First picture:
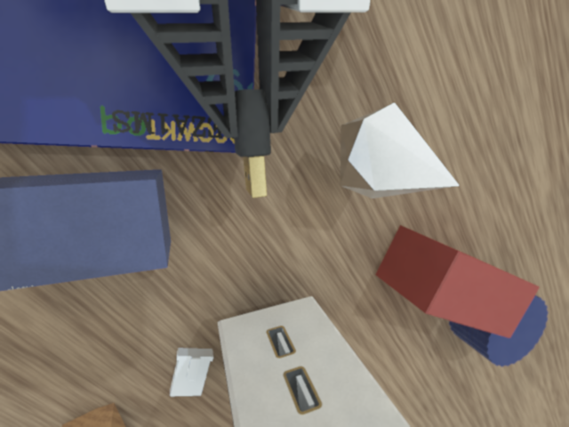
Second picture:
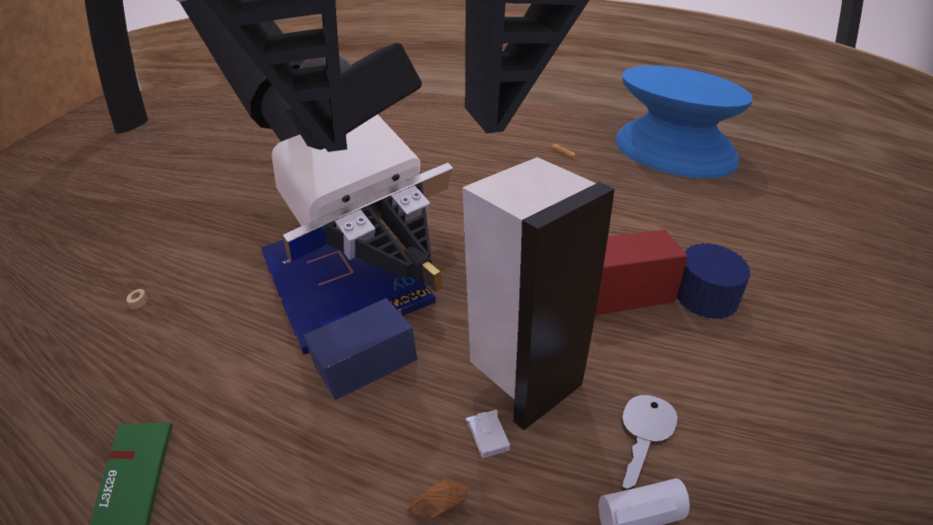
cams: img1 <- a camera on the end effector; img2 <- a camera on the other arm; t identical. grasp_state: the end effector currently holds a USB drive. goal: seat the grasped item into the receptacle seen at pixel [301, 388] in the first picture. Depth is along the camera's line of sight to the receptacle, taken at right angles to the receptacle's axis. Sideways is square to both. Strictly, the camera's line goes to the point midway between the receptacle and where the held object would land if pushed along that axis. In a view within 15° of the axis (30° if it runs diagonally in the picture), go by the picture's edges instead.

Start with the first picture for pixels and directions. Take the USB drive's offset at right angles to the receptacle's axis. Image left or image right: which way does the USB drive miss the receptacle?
Image left

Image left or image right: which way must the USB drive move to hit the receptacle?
Image right

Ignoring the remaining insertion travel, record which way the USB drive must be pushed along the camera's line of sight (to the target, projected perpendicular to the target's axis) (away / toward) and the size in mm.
Toward, 29.9 mm

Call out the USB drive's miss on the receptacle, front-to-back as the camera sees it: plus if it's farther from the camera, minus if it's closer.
+29.9 mm

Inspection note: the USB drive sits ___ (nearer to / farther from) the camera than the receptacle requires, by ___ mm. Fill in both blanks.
Farther from, 29.9 mm

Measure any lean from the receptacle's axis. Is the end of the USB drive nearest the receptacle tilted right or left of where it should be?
left
